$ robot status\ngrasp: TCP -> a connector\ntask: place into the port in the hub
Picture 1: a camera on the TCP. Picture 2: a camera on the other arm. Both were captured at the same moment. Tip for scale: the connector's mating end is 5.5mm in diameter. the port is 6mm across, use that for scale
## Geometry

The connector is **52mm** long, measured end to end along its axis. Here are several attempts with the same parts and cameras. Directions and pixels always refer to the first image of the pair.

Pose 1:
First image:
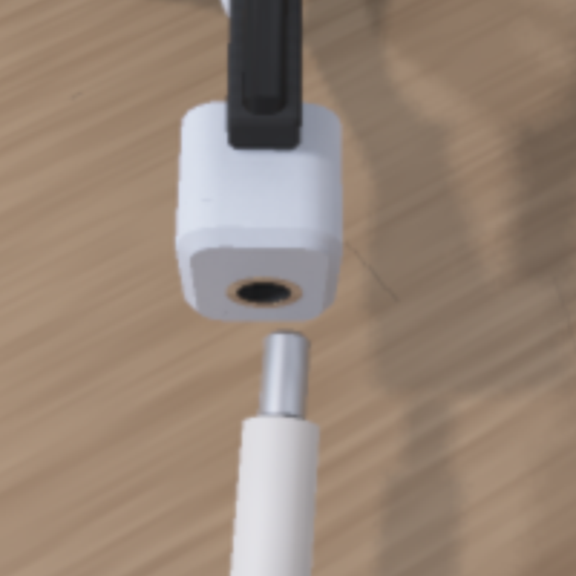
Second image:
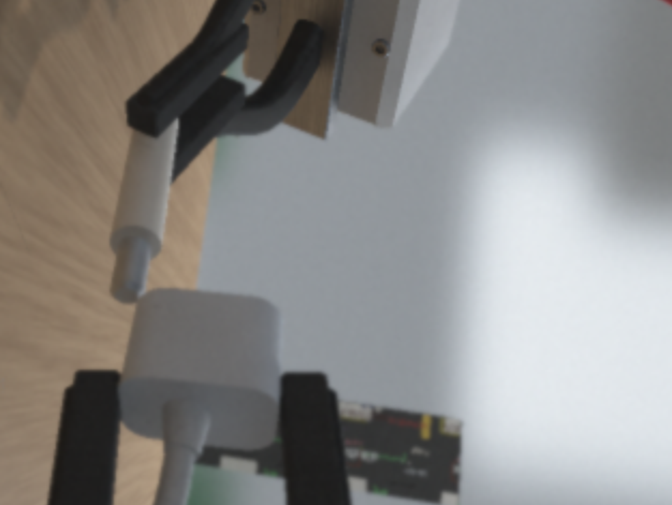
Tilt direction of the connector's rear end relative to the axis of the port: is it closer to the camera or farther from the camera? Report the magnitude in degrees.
farther, 3 degrees

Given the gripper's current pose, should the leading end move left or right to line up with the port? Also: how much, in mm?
left, 2.7 mm

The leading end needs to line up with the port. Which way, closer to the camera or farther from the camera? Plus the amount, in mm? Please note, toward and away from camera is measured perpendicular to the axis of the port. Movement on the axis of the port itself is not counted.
closer, 11.6 mm

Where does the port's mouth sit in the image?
(264, 292)

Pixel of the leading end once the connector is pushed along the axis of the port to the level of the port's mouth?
(287, 332)

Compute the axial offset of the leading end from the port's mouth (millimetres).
0.3 mm

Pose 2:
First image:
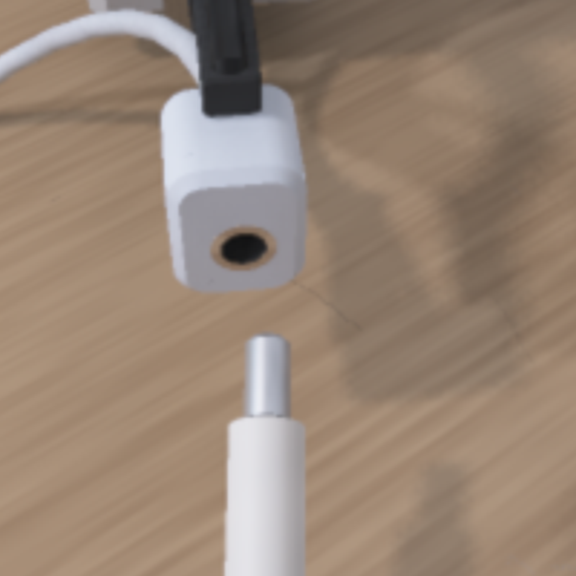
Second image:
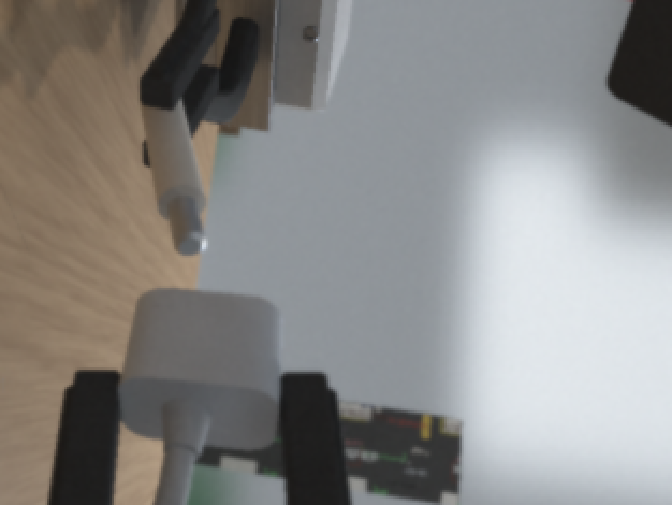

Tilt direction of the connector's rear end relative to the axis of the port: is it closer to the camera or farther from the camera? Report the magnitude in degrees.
farther, 15 degrees

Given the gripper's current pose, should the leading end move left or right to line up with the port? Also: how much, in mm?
left, 1.7 mm

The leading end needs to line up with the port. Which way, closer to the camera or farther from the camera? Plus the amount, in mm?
closer, 3.1 mm

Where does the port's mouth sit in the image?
(243, 248)

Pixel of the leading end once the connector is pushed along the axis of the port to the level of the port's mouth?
(258, 263)

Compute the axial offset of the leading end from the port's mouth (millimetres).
12.0 mm

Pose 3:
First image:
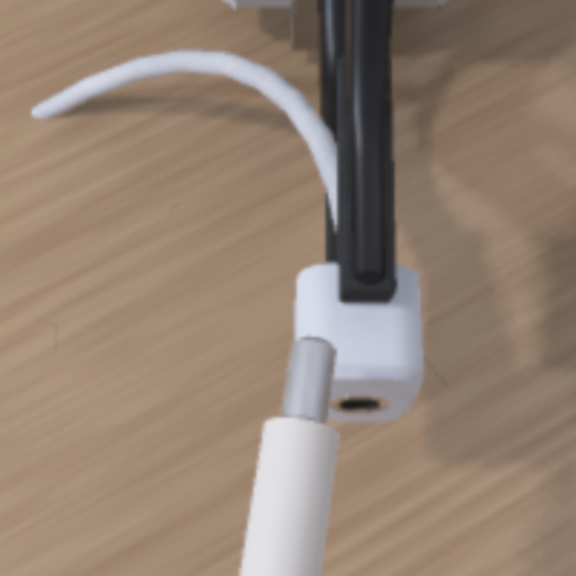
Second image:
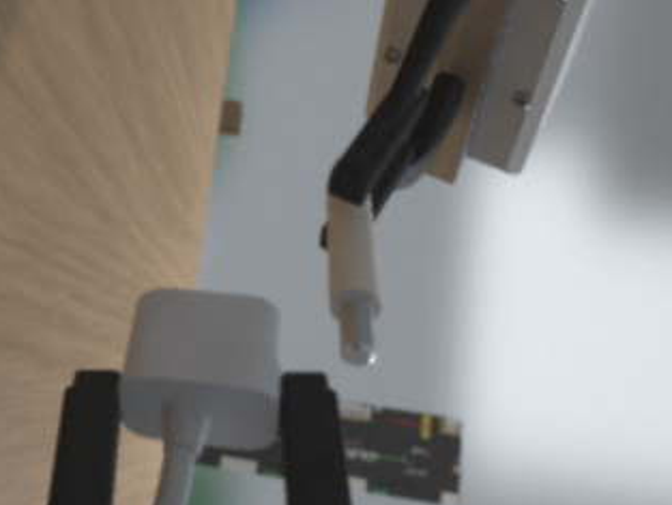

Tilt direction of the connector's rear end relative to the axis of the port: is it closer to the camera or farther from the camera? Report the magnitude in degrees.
closer, 1 degree

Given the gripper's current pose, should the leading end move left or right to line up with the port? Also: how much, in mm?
right, 5.7 mm

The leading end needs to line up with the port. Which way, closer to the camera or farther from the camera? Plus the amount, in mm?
farther, 25.8 mm

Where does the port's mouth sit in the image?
(359, 404)

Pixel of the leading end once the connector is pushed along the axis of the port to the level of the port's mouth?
(314, 339)

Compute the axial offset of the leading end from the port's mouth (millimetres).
0.4 mm
